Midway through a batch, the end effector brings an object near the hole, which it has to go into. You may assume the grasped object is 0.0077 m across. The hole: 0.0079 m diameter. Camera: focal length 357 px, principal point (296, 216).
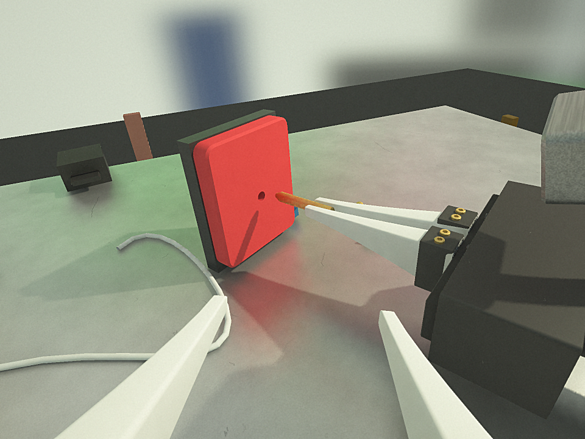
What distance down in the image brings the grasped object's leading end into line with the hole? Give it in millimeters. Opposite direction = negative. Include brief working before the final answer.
Tip at (276, 195), hole at (261, 196)
Gap along the axis ≈ 12.0 mm
Pushed straight in, it lands at (265, 191)
Its miss has a component of 5.7 px up in the image
Scale that way ≈ 1.29 px/mm
Offset = 5.7 / 1.29 = 4.4 mm
So: 4.4

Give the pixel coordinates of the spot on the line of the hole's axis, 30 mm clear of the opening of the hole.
(291, 206)

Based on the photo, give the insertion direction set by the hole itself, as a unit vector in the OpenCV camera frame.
[-0.79, -0.27, 0.56]

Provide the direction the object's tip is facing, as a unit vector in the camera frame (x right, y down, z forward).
[-0.79, -0.27, 0.56]

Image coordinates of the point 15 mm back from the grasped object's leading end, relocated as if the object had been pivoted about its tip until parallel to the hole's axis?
(292, 200)

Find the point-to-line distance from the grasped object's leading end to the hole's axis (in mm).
4.9
